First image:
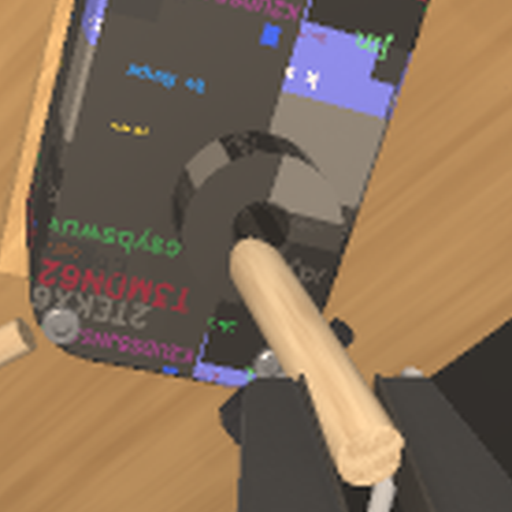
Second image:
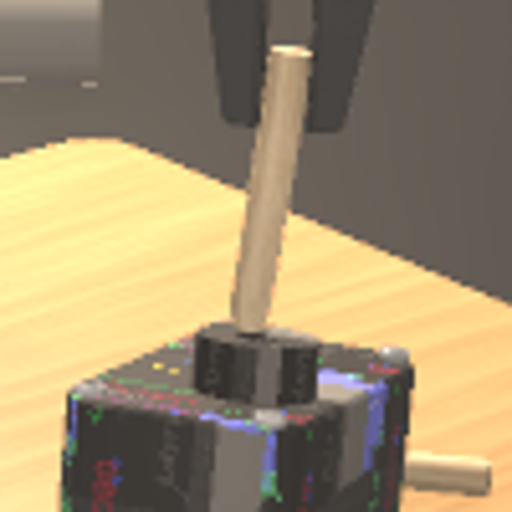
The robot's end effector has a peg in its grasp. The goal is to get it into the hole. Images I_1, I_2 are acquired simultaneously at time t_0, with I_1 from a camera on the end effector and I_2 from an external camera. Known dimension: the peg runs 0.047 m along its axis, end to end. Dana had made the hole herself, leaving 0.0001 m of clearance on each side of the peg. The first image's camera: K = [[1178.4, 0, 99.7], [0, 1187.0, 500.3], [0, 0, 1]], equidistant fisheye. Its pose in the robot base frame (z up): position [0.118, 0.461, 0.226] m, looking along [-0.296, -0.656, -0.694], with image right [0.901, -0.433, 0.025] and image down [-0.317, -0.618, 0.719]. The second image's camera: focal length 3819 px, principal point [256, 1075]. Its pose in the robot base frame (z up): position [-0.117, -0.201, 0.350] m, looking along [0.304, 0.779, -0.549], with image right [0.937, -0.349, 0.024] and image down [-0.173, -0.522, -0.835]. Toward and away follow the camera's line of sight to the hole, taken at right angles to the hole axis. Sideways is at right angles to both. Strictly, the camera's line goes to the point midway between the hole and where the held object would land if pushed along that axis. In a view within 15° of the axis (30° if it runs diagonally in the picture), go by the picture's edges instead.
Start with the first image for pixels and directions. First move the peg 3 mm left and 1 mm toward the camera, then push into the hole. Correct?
No. That move goes the wrong way. Swing the peg's back end 3° left and 4° toward the camera, pivoting on its tip. Move the peg 3 mm right and 1 mm toward the camera. Then push it straight in.
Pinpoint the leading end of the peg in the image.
[249, 255]
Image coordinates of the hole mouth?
[263, 231]
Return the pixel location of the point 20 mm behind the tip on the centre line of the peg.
[293, 326]
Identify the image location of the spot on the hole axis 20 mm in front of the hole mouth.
[297, 294]
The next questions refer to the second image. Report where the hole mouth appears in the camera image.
[259, 335]
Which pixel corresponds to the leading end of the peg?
[246, 328]
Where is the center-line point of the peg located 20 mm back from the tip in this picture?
[266, 212]
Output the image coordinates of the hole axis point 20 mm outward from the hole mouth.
[270, 218]
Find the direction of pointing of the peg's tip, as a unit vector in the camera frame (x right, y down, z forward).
[-0.16, 0.90, 0.40]
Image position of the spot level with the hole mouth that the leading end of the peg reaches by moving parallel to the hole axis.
[245, 337]
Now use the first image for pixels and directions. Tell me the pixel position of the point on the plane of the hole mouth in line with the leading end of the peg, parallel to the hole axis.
[247, 251]
